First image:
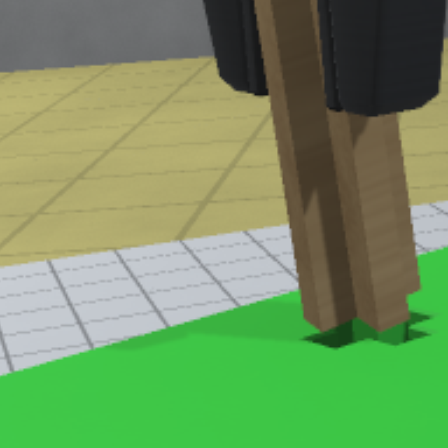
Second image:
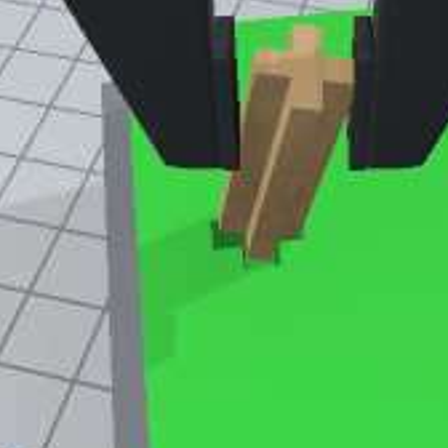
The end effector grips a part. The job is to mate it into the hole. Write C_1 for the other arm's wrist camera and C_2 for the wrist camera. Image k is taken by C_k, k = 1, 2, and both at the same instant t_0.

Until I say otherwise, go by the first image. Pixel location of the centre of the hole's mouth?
x=372, y=326
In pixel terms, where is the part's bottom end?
x=363, y=304
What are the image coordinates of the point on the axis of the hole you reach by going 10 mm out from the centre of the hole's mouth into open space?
x=364, y=227
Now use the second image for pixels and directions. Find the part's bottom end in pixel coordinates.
x=259, y=223
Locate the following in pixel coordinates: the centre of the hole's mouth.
x=258, y=228
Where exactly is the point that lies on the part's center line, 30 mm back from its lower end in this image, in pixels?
x=294, y=109
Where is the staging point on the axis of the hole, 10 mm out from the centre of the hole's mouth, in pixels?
x=256, y=186
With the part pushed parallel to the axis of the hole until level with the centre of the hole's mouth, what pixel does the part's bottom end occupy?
x=259, y=233
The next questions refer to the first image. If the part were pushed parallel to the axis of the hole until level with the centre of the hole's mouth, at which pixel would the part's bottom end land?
x=365, y=328
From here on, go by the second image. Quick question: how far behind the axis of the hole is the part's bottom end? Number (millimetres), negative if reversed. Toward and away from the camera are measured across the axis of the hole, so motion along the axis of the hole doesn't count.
-1
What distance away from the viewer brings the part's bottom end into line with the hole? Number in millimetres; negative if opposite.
+1
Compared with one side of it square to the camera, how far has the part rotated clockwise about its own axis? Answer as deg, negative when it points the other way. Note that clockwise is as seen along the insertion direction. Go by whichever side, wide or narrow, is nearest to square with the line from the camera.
-13
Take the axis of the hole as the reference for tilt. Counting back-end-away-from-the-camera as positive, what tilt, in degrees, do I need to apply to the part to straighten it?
10 degrees
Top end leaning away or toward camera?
toward
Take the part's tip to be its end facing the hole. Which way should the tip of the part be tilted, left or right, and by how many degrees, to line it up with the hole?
Right, 9 degrees
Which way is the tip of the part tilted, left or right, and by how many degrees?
Left, 9 degrees
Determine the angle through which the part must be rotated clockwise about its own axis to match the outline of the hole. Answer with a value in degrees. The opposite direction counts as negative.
-9
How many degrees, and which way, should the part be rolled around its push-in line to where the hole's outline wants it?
9° counterclockwise.
